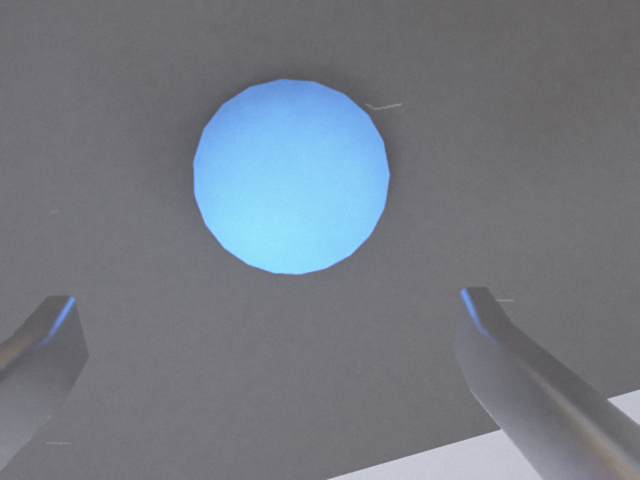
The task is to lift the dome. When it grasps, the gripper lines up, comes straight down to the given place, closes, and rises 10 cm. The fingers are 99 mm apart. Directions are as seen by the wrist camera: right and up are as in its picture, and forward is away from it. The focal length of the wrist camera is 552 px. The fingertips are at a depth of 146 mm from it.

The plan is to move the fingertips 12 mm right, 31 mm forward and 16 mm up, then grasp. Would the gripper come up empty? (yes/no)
yes
